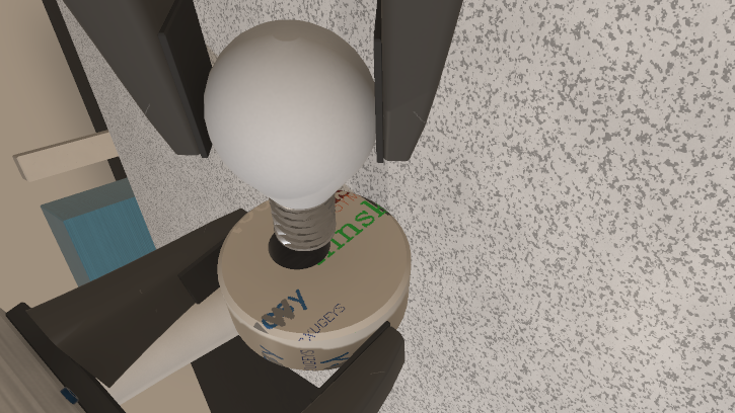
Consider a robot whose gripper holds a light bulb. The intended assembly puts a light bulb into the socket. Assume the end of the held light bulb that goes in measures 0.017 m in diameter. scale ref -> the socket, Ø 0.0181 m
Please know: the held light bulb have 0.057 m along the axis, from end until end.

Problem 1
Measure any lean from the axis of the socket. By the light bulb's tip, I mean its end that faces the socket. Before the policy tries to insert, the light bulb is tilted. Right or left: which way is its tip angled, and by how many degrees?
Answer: Left, 2 degrees
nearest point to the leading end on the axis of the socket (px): [295, 218]
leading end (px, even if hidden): [305, 229]
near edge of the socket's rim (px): [302, 269]
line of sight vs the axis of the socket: 39 degrees
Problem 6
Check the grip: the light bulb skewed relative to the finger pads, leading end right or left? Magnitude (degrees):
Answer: left, 3 degrees
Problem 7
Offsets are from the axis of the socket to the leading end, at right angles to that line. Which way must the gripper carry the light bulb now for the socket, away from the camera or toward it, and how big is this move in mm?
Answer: Away from the camera, 4.3 mm.
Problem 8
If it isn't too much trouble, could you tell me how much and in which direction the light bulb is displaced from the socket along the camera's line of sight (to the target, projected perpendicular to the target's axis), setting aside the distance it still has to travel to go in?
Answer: 4.3 mm toward the camera
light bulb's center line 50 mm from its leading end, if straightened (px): [282, 69]
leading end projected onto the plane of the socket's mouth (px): [309, 255]
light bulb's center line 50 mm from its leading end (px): [289, 67]
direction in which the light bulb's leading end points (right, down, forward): [-0.07, 0.62, 0.78]
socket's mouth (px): [299, 244]
